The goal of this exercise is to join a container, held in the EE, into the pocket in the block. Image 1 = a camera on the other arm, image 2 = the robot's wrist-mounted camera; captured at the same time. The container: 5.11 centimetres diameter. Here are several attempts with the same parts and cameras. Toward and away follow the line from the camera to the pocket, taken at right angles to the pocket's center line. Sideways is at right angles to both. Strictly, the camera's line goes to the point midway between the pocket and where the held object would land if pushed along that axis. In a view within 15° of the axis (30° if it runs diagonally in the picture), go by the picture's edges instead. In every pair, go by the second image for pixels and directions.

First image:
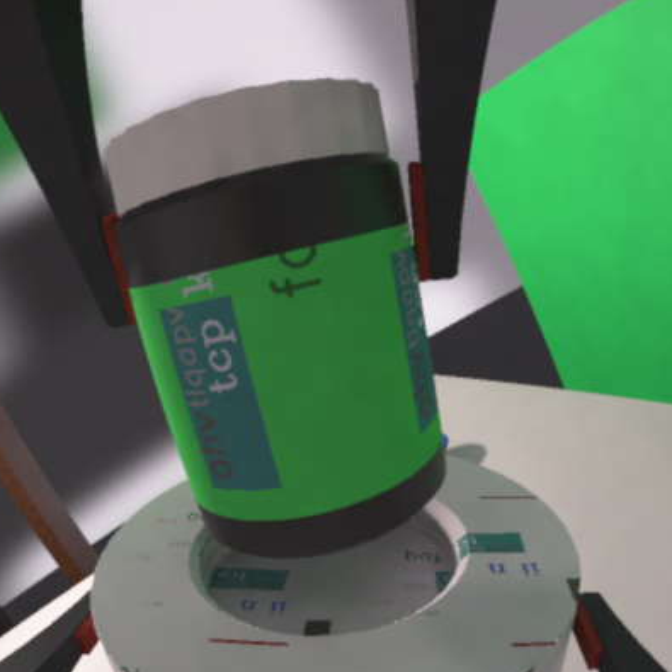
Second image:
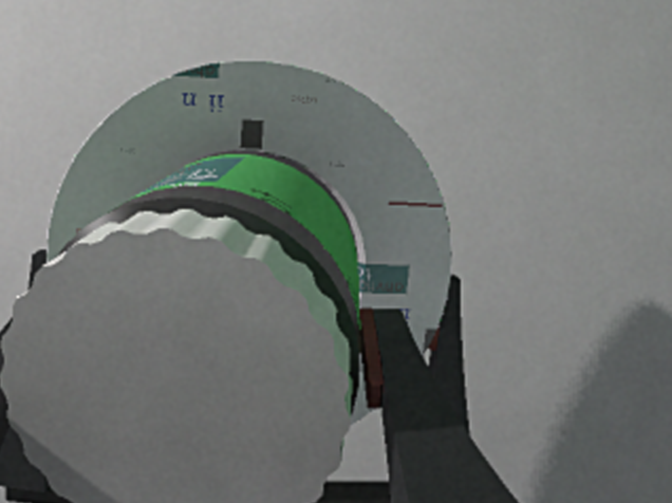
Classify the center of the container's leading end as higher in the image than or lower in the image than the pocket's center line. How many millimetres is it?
Higher, 4.9 mm

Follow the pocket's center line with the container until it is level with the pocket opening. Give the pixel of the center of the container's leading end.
(245, 250)

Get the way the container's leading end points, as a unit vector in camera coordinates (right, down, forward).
[0.08, -0.12, 0.99]

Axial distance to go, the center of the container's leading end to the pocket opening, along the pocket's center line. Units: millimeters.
9.2 mm

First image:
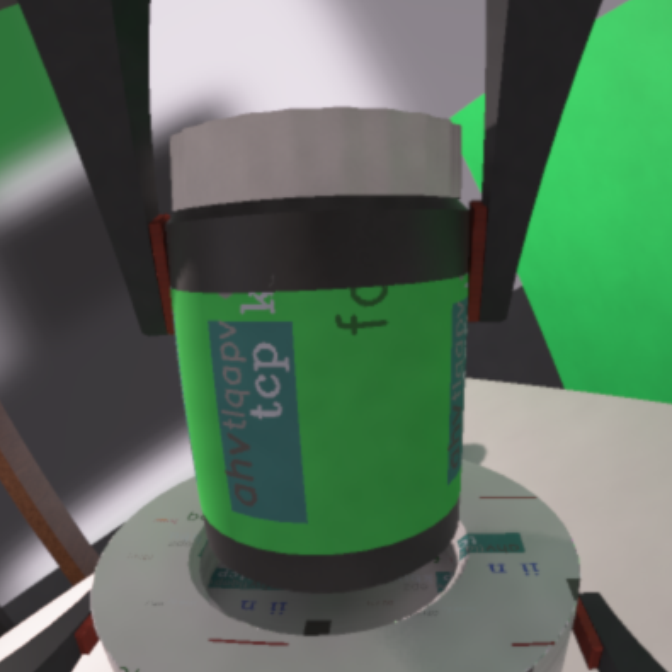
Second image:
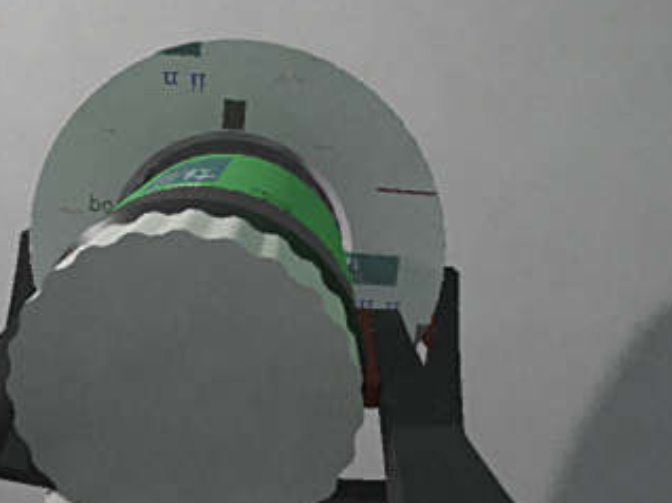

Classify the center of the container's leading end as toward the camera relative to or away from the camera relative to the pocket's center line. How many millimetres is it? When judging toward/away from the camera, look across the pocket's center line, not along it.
Toward, 0.6 mm

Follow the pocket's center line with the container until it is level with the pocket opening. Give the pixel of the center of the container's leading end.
(233, 254)

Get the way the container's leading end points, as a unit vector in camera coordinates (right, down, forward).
[0.01, -0.12, 0.99]

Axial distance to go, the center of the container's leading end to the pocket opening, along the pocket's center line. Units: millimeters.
4.3 mm
